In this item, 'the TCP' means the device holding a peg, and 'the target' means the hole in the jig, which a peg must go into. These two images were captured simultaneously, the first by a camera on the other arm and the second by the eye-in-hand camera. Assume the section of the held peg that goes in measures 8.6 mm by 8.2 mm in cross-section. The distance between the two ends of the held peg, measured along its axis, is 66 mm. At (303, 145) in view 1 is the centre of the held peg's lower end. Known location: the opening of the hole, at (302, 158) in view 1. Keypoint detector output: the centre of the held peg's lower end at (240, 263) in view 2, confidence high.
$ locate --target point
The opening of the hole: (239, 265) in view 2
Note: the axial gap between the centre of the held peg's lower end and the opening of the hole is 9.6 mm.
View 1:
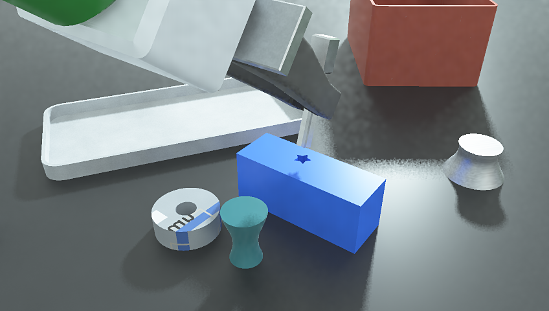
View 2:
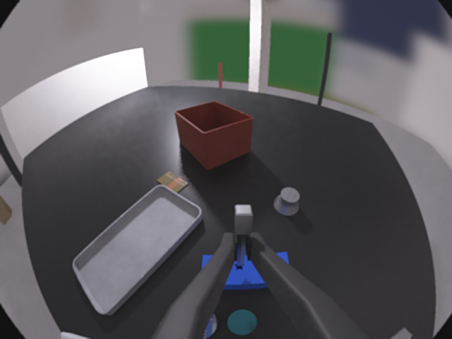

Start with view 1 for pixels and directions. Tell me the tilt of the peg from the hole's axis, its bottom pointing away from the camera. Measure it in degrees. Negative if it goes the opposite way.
-14
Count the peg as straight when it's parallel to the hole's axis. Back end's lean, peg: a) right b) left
a
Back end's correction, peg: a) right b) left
b
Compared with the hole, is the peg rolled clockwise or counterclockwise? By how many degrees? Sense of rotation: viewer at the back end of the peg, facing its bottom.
Unclear from this view: probably between 9° clockwise and 20° counterclockwise. I'd look again from closer, or from another side.
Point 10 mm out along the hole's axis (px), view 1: (303, 145)
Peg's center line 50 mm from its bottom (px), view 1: (320, 63)
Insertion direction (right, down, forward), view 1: [0.00, 0.83, 0.55]
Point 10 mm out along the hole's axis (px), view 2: (239, 263)
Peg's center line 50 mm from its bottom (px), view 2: (242, 225)
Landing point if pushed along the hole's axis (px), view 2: (239, 265)
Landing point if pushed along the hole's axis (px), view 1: (302, 158)
